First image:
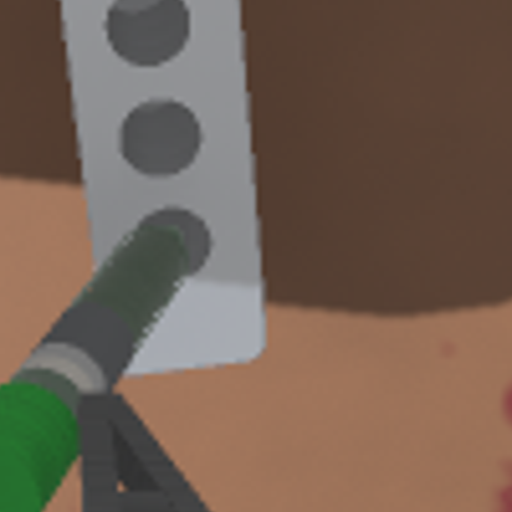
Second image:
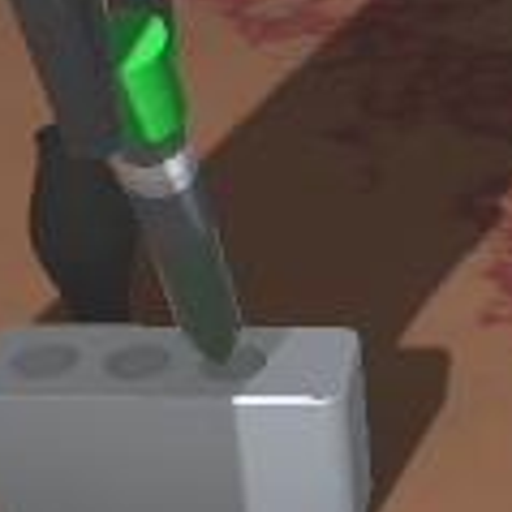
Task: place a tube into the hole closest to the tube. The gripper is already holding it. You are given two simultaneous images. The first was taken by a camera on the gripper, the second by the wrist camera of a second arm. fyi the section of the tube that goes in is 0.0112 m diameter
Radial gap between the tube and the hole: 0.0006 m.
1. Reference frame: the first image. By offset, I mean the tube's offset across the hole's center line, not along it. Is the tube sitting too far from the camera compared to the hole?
No
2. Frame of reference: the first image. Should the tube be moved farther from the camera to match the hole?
Yes
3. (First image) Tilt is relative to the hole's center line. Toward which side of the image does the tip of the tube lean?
Right
